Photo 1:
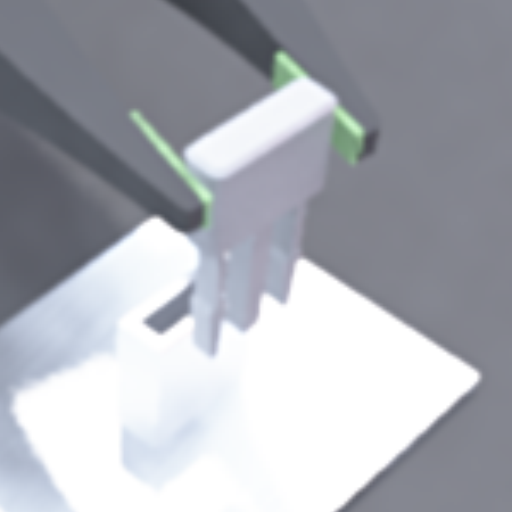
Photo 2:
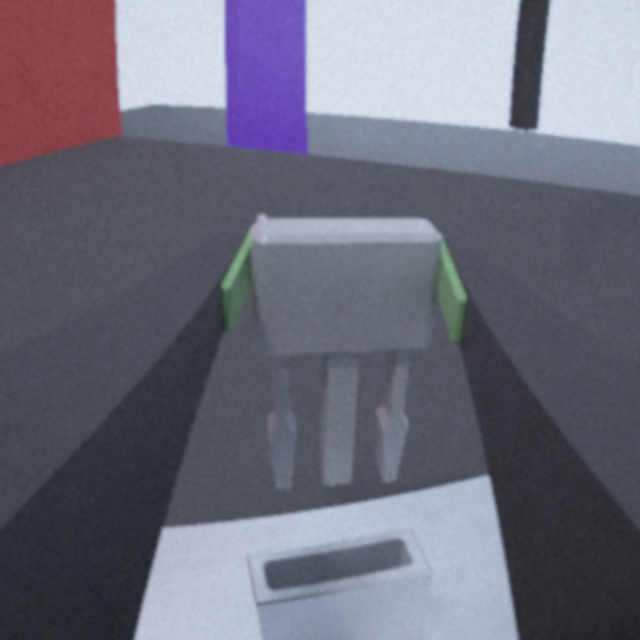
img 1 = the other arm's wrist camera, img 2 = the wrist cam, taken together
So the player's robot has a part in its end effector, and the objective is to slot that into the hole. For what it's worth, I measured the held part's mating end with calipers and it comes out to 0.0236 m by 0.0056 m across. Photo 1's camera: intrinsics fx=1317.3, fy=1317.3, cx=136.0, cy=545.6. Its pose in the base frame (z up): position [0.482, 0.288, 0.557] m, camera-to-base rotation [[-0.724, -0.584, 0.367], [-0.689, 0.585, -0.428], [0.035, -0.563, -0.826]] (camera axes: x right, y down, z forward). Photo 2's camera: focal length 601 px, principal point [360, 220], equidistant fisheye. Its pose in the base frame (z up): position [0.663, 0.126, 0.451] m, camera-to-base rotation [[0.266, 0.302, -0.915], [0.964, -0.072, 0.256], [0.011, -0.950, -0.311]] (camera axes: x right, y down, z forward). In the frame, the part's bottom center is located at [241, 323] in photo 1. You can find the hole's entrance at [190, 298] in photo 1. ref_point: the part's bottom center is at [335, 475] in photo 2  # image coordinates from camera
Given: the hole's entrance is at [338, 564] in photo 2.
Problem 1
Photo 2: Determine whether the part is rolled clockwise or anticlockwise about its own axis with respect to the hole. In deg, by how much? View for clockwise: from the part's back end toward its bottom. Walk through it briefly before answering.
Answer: Across its bottom, its midline runs from [275, 479] to [392, 471]
Matched to the hole, that would run from [276, 482] to [391, 468]
So it's rolled about 5° clockwise
So: 5 deg clockwise
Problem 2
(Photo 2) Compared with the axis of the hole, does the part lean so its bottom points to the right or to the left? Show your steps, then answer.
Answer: Bottom at [335, 475]
30 mm back along its center line: [341, 330]
If it were straight, that would be at [333, 331]
The difference has a component of 8.6 px to the right
At about 6.47 px/mm, that's 8.6 / 6.47 = 1.3 mm
Its back end leans asin(1.3 / 30) = 2° that way, so its bottom points to the left
So: left
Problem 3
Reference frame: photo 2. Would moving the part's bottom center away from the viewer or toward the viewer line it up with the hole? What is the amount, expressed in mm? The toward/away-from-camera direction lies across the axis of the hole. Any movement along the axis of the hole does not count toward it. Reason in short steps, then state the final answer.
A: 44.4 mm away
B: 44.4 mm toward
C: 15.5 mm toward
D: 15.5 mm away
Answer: Photo 2: bottom at [335, 475], hole at [338, 564]
Photo 1: bottom at [241, 323], hole at [190, 298]
Let g be the gap along the axis, d the offset away from photo 2's camera, and s the offset to the right in photo 2
s ≈ -0.2 mm
In photo 2 it looks 16.3 mm out along the axis: 0.63 g + 0.78 d = 16.3
In photo 1 it looks -3.7 mm out along the axis: 0.71 g - 0.55 d - 0.44 s = -3.7
Solving: g = 6.7 mm, d = 15.5 mm
So: C
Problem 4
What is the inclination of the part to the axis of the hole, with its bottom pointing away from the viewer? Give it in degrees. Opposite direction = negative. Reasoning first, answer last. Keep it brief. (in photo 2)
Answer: If it were straight, the part would be seen about 48° from end-on
It's seen about 48° from end-on
Its back end leans 48 - 48 = 0°
So: 0
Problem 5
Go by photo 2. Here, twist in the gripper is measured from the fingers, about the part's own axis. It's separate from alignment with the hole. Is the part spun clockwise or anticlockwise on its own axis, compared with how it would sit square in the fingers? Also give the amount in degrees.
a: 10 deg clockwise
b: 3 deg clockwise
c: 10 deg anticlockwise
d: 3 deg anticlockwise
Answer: c
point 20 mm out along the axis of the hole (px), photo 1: [198, 221]
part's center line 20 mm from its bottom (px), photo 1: [249, 246]
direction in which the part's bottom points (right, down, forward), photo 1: [-0.01, 0.53, 0.85]
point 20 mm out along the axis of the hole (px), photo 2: [336, 480]
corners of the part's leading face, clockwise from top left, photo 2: [274, 469], [389, 461], [396, 480], [276, 489]
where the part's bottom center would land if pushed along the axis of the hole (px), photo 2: [335, 501]
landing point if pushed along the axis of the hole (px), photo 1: [238, 347]
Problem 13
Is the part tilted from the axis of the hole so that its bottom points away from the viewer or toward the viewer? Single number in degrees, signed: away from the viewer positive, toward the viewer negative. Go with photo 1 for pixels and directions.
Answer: 2
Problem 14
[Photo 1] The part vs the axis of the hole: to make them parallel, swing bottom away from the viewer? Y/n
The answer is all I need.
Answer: no
